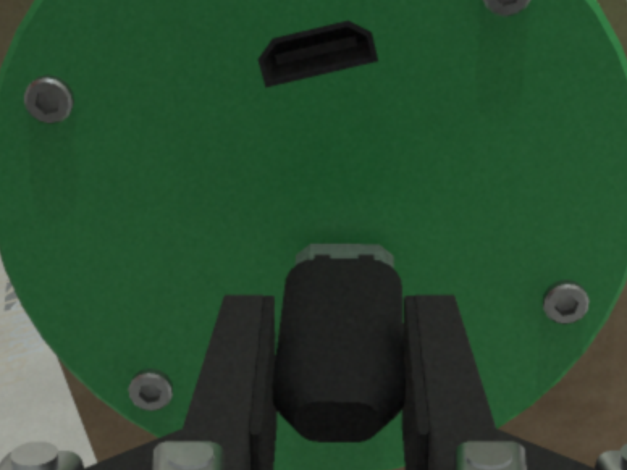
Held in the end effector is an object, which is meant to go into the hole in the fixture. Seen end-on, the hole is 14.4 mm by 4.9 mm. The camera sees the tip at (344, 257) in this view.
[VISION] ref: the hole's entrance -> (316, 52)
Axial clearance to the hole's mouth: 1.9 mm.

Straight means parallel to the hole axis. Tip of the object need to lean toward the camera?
No
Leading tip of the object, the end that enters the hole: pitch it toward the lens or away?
Away
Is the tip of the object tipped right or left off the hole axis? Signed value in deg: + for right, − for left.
1
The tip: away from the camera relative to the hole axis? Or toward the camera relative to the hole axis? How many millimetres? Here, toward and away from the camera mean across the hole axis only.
away, 29.5 mm
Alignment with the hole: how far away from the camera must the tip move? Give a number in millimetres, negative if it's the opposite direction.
-29.5
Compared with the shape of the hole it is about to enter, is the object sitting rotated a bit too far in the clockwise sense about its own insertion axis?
Yes
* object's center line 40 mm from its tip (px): (337, 406)
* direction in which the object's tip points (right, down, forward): [0.02, -0.50, 0.87]
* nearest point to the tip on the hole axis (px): (315, 56)
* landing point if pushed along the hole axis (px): (344, 251)
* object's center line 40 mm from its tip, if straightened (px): (343, 395)
